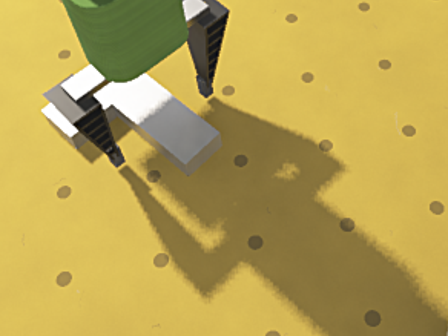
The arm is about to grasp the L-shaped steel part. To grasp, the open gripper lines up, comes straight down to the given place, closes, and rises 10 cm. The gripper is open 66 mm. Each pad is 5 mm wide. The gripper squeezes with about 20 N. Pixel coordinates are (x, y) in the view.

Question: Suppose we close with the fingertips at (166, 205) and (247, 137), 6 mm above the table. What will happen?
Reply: The fingers miss it, and close on air.
